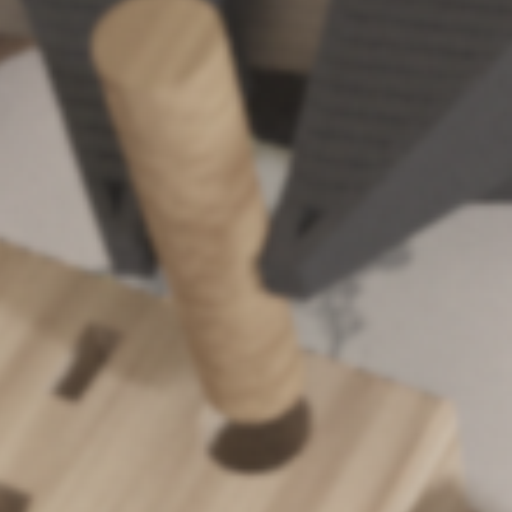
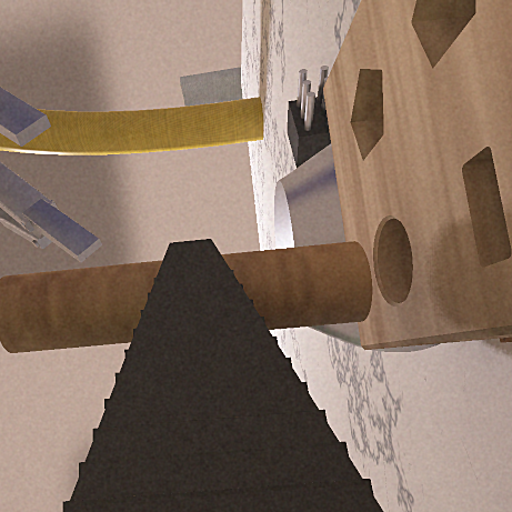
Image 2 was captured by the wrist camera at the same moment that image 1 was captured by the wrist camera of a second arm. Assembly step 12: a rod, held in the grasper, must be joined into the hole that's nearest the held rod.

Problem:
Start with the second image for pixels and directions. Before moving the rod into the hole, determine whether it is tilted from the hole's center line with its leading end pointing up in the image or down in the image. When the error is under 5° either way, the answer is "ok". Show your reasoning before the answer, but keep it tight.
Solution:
Leading end at (356, 281)
50 mm back along its center line: (76, 308)
If it were straight, that would be at (76, 308)
The difference has a component of 0.2 px up in the image
At about 5.52 px/mm, that's 0.2 / 5.52 = 0.0 mm
Its rear end leans asin(0.0 / 50) = 0° that way
=> ok
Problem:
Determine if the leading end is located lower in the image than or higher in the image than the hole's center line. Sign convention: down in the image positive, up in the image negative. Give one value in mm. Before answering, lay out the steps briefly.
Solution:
Leading end at (356, 281), hole at (391, 261)
Gap along the axis ≈ 6.8 mm
Pushed straight in, it lands at (395, 277)
Its miss has a component of 16.8 px down in the image
Scale that way ≈ 5.67 px/mm
Offset = 16.8 / 5.67 = 3.0 mm
=> 3.0
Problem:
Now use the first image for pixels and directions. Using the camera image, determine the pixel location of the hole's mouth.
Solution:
(255, 426)
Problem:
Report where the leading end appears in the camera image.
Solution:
(253, 378)
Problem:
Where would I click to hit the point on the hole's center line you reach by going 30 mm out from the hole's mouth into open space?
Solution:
(215, 289)
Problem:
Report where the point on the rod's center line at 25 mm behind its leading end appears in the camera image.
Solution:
(219, 259)
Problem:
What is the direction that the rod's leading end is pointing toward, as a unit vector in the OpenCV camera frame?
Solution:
[0.06, 0.47, 0.88]
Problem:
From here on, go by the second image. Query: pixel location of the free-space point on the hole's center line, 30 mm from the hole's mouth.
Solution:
(222, 277)
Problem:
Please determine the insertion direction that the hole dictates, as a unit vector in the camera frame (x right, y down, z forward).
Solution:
[0.99, -0.09, -0.05]
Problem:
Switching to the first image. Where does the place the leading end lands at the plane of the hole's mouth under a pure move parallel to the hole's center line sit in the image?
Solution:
(261, 407)
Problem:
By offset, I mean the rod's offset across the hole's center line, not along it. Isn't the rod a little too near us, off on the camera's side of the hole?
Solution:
No
